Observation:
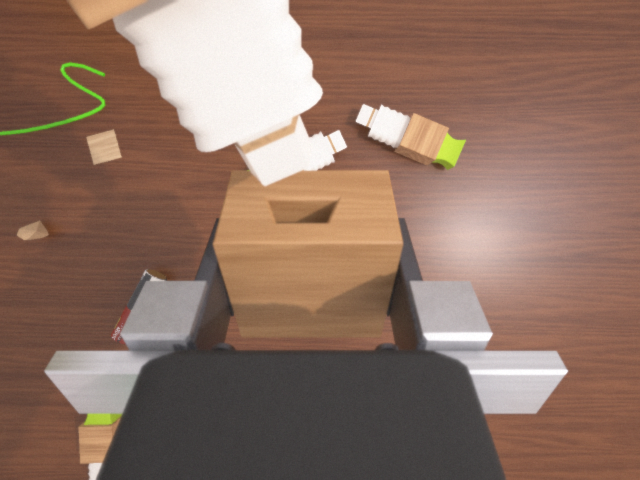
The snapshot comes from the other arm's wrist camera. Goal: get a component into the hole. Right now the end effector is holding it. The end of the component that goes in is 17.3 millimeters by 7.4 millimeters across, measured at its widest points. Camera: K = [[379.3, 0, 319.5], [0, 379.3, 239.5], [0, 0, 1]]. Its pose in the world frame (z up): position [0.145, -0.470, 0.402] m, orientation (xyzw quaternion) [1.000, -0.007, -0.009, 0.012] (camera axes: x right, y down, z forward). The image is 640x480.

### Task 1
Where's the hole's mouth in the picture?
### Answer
(301, 209)
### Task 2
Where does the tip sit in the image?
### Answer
(284, 169)
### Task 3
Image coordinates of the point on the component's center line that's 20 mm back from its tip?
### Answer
(248, 97)
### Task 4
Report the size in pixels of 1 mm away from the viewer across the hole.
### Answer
2.4
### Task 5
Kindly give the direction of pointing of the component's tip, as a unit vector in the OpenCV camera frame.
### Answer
[0.32, 0.64, 0.70]
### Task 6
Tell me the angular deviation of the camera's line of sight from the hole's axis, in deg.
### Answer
47°
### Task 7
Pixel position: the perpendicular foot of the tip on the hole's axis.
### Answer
(300, 169)
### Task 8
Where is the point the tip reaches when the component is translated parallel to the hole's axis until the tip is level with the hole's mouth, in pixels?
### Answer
(288, 209)
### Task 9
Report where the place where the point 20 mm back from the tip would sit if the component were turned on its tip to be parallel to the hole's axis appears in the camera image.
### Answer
(278, 92)
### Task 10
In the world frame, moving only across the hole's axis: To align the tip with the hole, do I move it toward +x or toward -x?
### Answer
+x
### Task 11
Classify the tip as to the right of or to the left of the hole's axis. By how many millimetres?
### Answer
left, 4 mm
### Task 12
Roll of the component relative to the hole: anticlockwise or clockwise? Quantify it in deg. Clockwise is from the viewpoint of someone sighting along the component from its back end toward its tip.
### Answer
anticlockwise, 13°
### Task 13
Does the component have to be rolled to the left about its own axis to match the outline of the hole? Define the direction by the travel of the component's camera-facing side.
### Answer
yes
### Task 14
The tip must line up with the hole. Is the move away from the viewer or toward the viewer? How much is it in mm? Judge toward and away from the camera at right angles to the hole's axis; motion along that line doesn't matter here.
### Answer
0 mm
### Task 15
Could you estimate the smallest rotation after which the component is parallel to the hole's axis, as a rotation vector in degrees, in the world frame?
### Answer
[-1, 14, -13]
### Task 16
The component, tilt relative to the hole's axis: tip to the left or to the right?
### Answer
right
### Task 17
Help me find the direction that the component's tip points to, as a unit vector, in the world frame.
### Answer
[0.30, -0.66, -0.69]
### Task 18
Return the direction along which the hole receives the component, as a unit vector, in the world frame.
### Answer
[-0.02, -0.70, -0.72]
